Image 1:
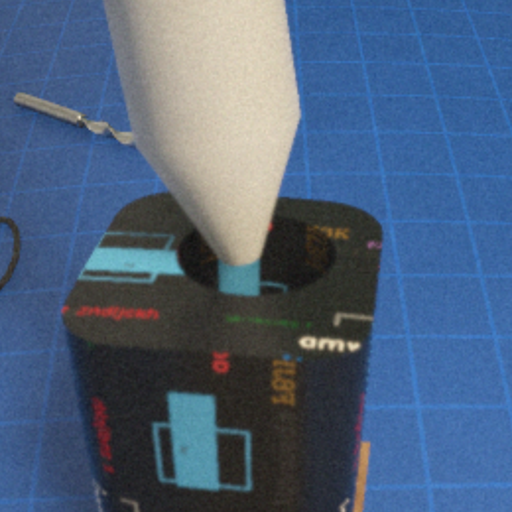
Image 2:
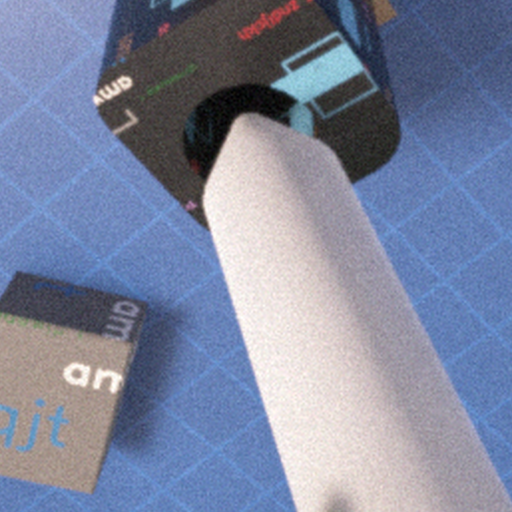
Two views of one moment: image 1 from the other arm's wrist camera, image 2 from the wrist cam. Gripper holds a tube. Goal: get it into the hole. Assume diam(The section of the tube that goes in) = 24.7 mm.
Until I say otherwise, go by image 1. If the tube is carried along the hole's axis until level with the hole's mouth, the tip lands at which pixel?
[241, 261]

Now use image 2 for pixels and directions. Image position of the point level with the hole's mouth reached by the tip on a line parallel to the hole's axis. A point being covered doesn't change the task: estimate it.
[249, 124]

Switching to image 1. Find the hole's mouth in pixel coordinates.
[255, 251]

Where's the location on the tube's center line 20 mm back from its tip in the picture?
[219, 140]

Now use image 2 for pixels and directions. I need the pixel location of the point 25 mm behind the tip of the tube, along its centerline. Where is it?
[279, 201]

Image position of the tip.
[249, 126]

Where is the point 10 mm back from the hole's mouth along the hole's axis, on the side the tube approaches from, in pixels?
[251, 170]

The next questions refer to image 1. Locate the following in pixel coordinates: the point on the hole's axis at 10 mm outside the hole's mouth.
[256, 197]

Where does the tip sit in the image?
[241, 257]

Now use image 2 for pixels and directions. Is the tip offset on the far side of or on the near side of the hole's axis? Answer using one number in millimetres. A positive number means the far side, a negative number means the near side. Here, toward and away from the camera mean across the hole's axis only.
-4

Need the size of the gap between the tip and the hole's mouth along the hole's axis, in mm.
1

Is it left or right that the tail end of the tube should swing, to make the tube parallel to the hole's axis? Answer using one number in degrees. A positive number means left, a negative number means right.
12

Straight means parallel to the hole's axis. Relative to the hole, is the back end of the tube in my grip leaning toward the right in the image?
Yes

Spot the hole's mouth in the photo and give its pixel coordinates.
[251, 141]

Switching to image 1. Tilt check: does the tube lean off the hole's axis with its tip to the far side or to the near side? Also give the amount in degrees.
8° to the near side

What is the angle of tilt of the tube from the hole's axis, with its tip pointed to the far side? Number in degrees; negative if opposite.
-8

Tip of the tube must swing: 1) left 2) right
1

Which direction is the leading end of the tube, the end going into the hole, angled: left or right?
right
